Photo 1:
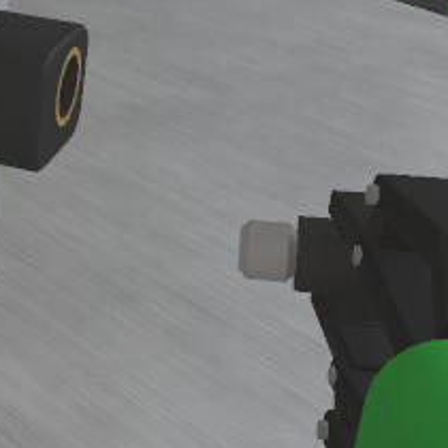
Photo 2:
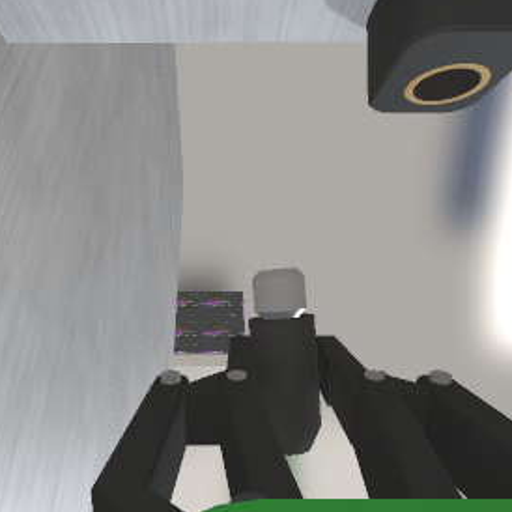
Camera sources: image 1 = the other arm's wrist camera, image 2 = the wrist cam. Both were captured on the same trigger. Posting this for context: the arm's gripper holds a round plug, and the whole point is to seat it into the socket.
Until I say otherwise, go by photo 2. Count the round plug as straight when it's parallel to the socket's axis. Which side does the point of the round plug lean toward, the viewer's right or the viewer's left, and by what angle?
The viewer's left, 2.3°

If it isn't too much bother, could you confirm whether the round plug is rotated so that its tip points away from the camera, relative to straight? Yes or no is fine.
No

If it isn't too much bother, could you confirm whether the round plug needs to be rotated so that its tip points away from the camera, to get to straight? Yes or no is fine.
Yes

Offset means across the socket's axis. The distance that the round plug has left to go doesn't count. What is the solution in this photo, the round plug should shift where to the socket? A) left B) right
B

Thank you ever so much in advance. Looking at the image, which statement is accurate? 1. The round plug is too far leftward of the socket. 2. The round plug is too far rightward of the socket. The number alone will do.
1

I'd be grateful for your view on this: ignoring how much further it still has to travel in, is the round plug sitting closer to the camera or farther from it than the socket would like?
farther
